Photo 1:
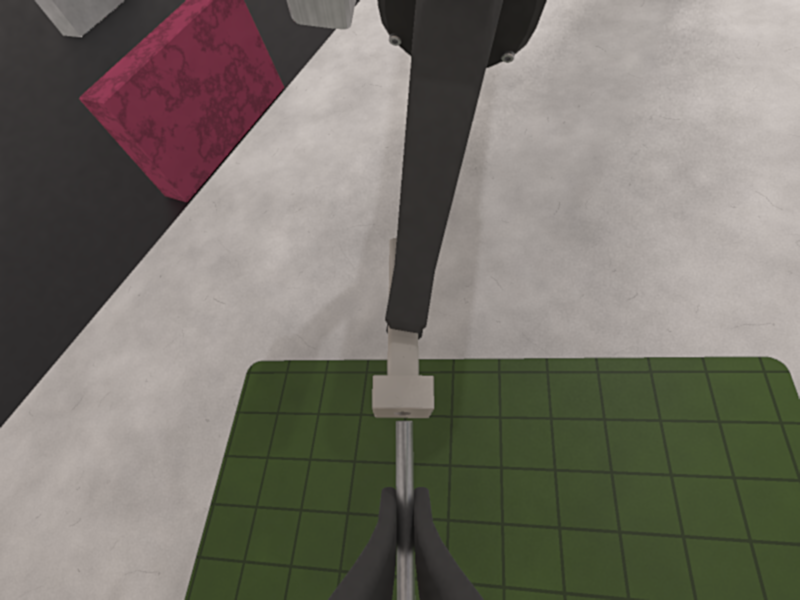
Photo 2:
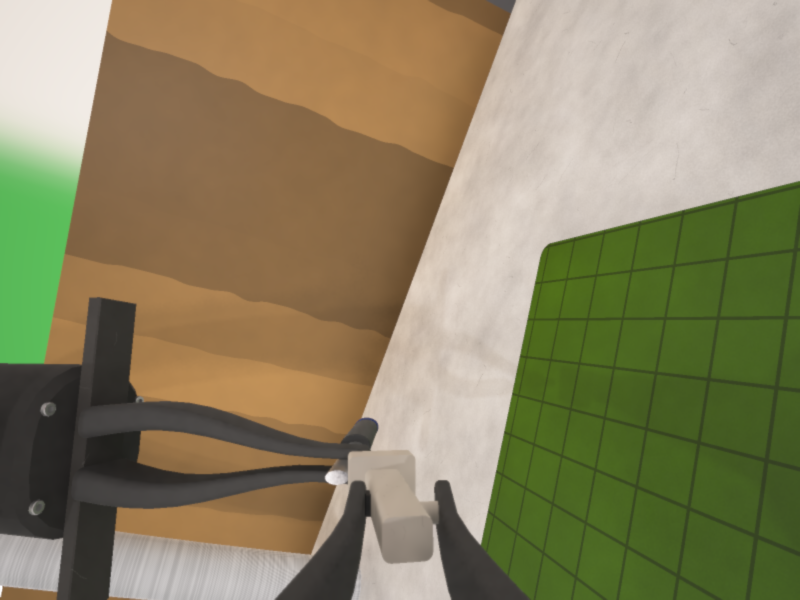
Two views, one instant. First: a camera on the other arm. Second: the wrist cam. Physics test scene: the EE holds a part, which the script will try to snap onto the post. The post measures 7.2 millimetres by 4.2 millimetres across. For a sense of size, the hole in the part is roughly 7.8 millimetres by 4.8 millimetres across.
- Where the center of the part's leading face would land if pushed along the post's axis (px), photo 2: [379, 476]
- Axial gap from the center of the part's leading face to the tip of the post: 1.6 mm

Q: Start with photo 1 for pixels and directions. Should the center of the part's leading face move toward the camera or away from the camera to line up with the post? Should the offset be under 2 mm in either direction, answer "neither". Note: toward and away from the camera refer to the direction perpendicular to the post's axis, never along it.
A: Toward
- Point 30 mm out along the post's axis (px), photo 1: [403, 303]
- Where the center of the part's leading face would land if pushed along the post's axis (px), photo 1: [402, 419]
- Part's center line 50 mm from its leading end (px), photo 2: [406, 536]
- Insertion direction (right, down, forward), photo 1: [0.01, 0.98, -0.21]
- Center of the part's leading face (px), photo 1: [402, 413]

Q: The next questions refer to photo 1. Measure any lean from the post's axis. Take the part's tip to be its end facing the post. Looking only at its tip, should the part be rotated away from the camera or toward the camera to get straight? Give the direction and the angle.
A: Away from the camera, 9°

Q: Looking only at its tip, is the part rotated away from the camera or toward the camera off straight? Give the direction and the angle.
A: Toward the camera, 9°
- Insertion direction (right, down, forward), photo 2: [0.00, 0.15, 0.99]
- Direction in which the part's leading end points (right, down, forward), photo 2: [-0.15, 0.13, 0.98]

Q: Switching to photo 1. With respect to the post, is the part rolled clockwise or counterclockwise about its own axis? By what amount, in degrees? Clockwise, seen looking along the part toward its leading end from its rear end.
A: 0°
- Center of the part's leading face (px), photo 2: [379, 477]
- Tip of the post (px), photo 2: [337, 477]
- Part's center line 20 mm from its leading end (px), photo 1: [402, 343]
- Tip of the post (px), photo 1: [404, 421]
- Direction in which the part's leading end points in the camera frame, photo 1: [-0.01, 0.94, -0.35]
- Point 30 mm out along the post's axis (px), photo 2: [321, 504]

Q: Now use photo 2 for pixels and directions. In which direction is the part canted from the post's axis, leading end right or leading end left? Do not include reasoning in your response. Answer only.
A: Left

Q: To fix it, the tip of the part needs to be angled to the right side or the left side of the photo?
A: It needs to be angled to the right side.
